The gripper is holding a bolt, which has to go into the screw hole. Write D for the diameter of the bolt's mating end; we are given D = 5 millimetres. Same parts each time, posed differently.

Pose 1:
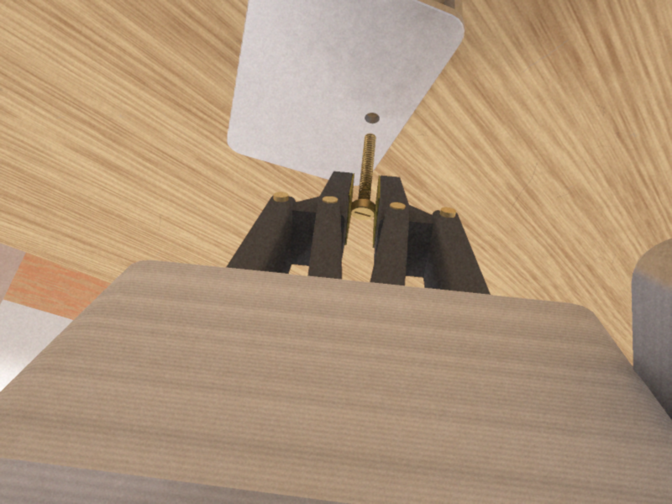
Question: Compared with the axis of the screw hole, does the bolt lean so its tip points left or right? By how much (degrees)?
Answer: 0°

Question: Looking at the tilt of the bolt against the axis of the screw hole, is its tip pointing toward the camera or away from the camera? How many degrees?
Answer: 0°
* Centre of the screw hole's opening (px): (372, 118)
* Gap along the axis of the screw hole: 10.3 mm

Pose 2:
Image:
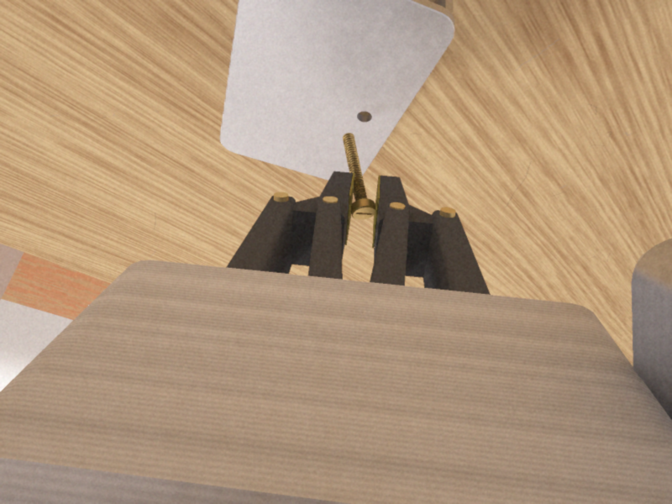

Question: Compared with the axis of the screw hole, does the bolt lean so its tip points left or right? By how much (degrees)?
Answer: Left, 15°
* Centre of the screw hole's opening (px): (364, 116)
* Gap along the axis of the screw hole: 11.5 mm

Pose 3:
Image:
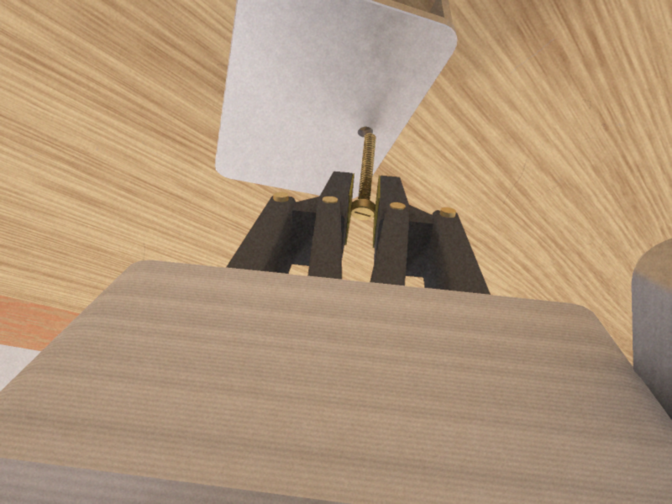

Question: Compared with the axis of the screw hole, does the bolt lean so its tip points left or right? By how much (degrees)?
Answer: Right, 6°
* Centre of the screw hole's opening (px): (365, 132)
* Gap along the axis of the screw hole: 2.3 mm

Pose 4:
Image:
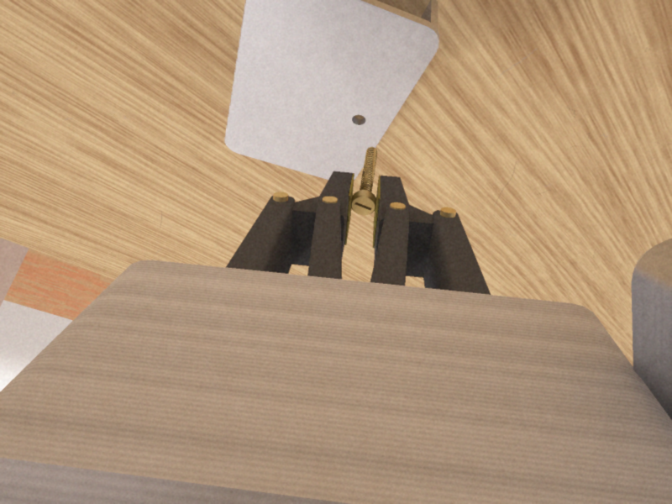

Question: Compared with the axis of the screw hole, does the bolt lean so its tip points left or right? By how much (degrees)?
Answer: Right, 2°

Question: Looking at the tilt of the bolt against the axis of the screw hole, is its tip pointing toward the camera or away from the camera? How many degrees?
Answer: Away, 18°
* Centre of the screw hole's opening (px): (358, 120)
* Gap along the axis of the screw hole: 20.4 mm

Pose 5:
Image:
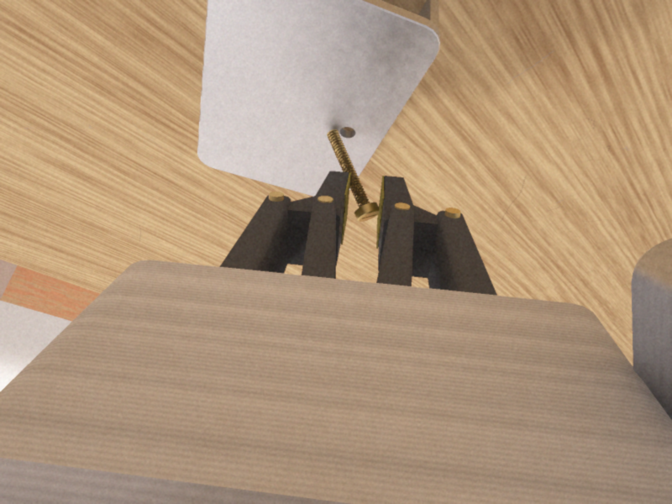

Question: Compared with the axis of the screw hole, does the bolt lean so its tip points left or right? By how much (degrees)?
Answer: Left, 30°

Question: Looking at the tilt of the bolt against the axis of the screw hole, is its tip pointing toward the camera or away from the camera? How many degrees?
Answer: Toward, 12°
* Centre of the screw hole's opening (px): (347, 132)
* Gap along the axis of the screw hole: 1.3 mm

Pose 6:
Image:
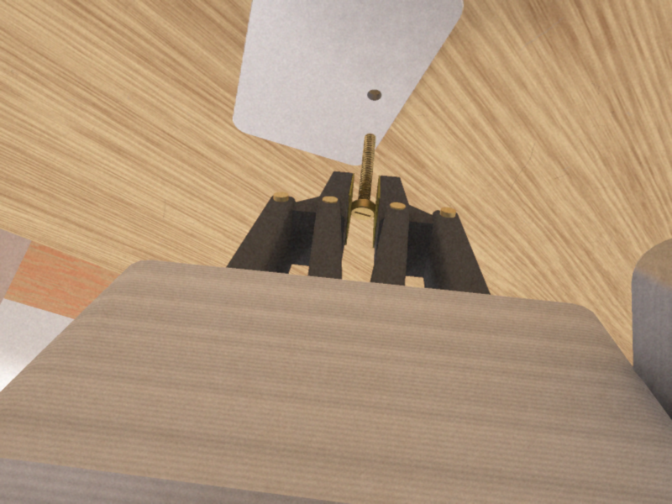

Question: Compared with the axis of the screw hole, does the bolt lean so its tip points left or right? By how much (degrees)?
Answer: 0°

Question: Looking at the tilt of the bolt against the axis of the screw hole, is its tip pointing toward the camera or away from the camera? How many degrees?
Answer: 0°
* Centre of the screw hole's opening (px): (374, 95)
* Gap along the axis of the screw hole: 23.8 mm

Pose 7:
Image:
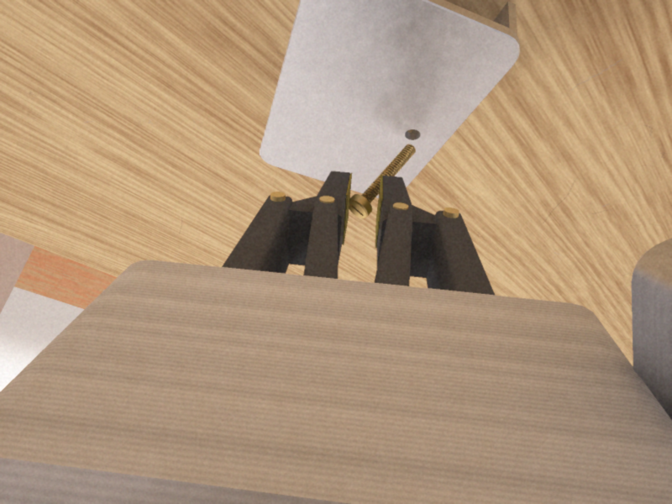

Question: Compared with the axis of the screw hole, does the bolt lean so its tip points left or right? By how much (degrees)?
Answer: Right, 29°

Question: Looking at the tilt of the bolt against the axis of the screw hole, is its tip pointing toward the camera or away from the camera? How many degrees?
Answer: Away, 5°
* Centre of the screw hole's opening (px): (412, 134)
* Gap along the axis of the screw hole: 6.1 mm

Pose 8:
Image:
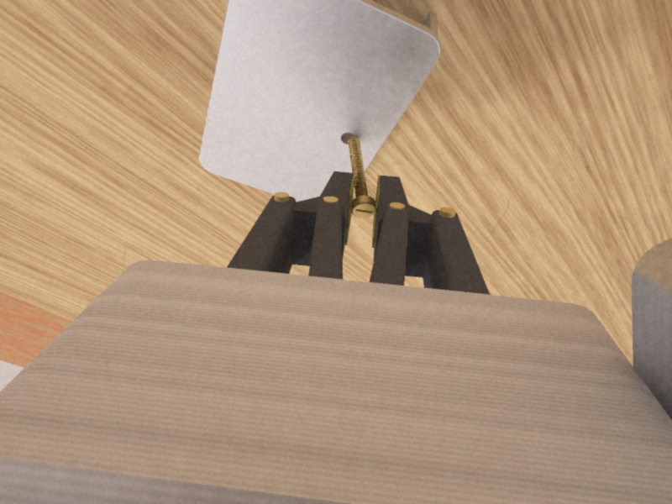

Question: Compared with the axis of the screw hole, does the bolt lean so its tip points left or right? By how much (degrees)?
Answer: Left, 11°

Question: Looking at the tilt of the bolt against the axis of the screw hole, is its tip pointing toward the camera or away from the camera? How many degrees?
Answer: 0°
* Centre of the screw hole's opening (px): (348, 138)
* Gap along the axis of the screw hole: 0.8 mm
